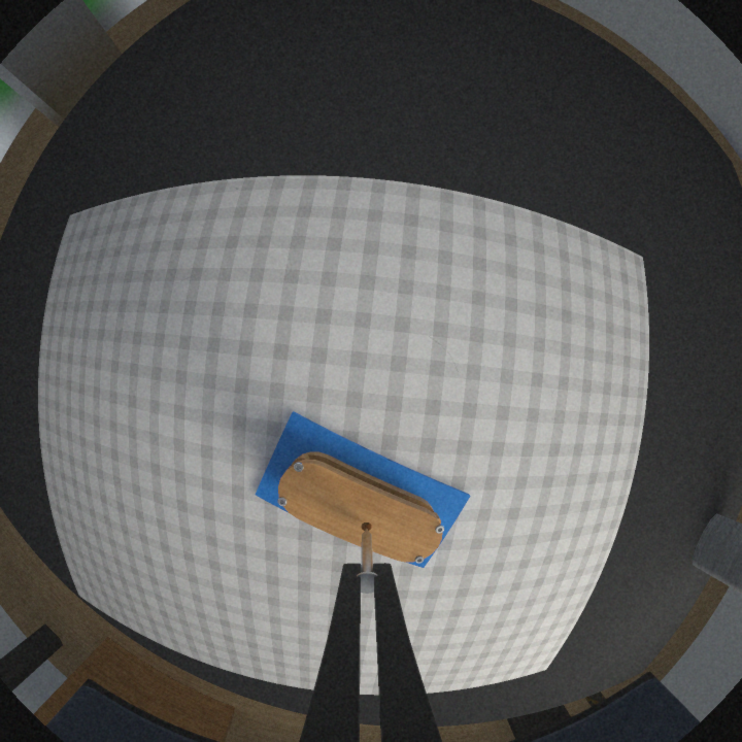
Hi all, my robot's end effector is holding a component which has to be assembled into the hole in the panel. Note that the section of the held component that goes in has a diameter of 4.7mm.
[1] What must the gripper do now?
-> It's lined up and straight, so guide it straight in.

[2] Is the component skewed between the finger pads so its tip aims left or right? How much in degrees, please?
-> 0°
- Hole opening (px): [366, 526]
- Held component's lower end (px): [366, 528]
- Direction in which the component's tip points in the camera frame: [-0.02, 0.01, 1.00]
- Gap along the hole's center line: 2.5 mm
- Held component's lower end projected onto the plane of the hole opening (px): [366, 526]
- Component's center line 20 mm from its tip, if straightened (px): [366, 550]
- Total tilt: 0°
